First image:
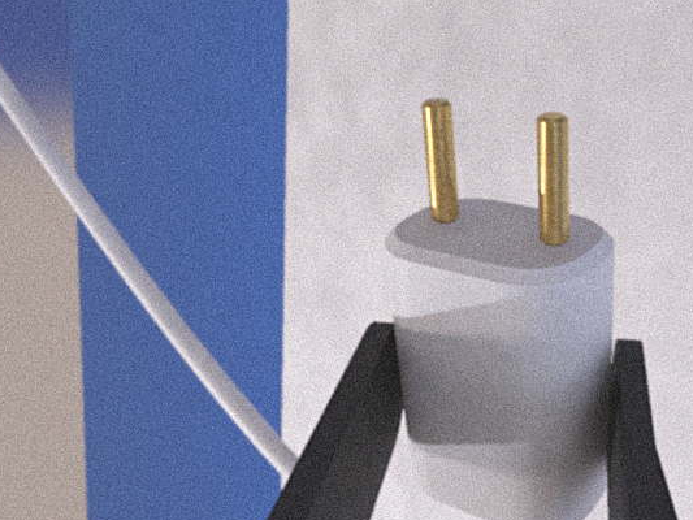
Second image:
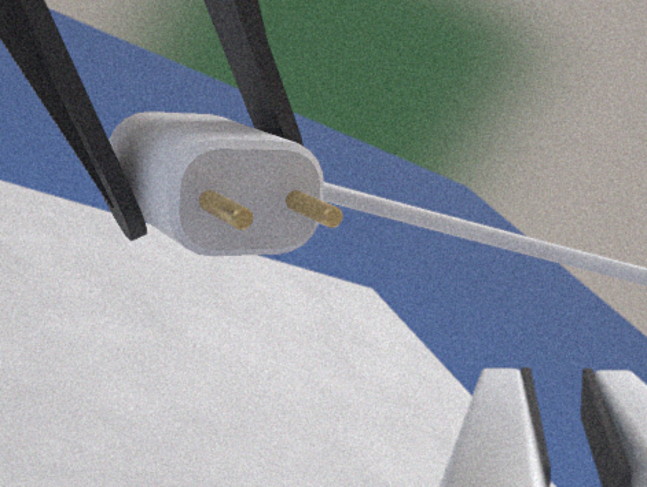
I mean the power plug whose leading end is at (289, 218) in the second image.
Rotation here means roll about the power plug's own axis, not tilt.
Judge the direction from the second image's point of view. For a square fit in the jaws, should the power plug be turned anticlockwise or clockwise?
anticlockwise
